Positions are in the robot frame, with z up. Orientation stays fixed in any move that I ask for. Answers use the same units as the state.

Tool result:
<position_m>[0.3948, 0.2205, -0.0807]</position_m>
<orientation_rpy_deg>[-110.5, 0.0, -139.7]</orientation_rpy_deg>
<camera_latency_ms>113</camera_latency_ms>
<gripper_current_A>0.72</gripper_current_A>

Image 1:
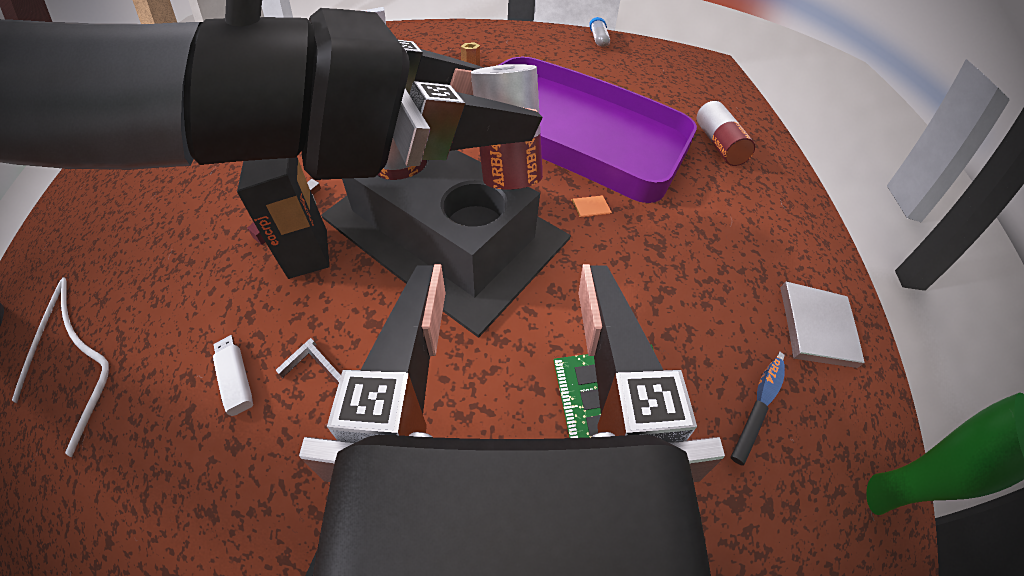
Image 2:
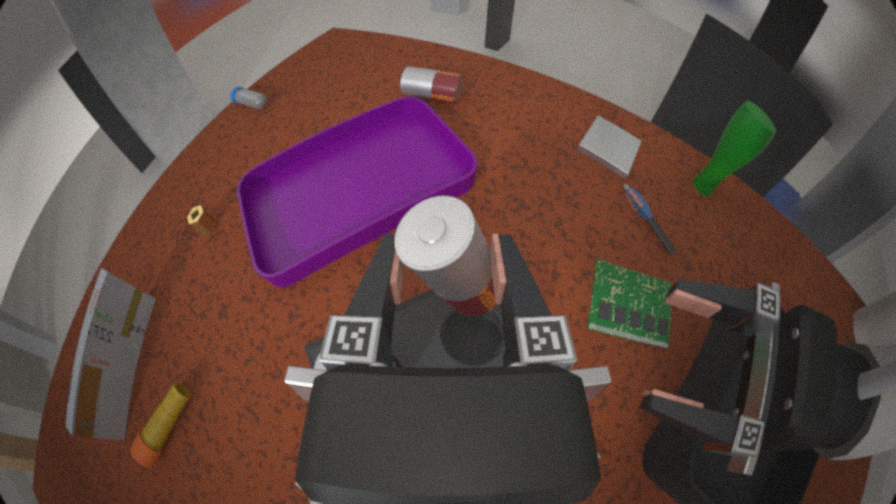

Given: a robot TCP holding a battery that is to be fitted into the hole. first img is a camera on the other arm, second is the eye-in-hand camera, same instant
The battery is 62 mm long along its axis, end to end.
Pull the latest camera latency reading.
113 ms
